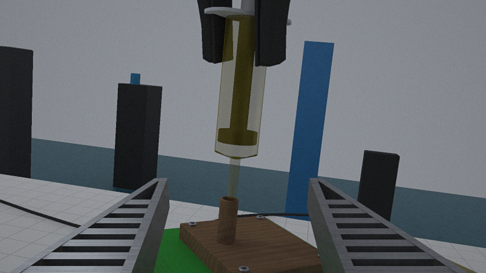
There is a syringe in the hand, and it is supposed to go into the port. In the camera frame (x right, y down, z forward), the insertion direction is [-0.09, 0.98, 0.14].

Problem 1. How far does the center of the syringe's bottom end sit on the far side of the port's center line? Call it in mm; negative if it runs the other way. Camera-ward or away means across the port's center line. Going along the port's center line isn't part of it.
-2.8

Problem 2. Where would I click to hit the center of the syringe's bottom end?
(231,197)

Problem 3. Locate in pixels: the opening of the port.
(229,198)

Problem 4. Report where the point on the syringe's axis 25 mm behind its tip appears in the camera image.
(236,150)

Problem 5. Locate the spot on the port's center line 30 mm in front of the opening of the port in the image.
(234,143)

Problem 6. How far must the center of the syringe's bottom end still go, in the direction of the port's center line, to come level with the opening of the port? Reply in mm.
1.6 mm

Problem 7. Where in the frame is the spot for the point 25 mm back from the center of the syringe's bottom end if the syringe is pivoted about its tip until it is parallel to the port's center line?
(236,150)

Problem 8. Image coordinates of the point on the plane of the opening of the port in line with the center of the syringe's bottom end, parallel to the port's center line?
(231,200)
